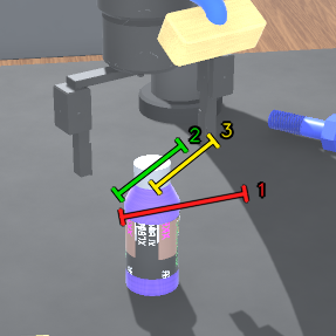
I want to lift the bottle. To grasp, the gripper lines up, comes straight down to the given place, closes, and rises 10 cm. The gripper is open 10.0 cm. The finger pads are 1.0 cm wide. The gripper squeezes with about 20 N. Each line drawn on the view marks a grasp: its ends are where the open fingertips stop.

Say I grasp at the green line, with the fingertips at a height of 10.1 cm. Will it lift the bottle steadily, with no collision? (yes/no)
yes
